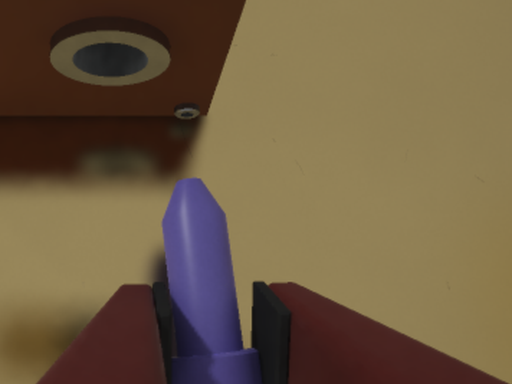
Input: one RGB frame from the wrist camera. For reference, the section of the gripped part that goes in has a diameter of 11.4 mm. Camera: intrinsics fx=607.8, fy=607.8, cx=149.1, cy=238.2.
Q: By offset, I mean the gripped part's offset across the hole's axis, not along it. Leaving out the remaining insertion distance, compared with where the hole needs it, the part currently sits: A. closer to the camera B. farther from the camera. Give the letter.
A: A
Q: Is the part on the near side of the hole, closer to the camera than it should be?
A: Yes
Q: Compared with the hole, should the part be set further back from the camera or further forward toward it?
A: Further back
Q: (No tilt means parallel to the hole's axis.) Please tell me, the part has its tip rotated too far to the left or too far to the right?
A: Too far to the left.
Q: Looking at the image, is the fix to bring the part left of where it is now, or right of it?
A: The fix is to bring it left.
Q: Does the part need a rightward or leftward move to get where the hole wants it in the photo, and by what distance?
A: Leftward, 14 mm
